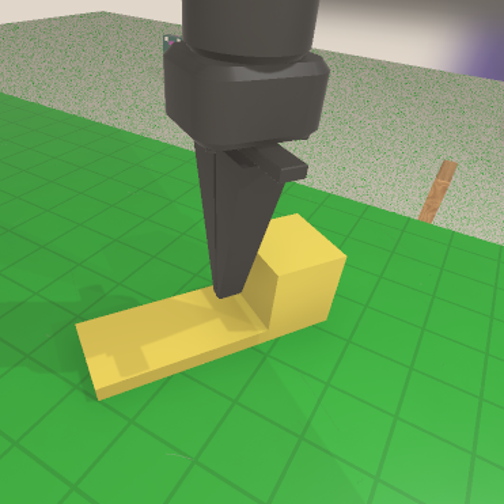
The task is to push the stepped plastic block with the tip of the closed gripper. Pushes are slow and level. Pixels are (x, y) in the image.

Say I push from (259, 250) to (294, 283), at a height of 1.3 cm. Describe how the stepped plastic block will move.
It slides, and turns clockwise by about 20° (seen from above).
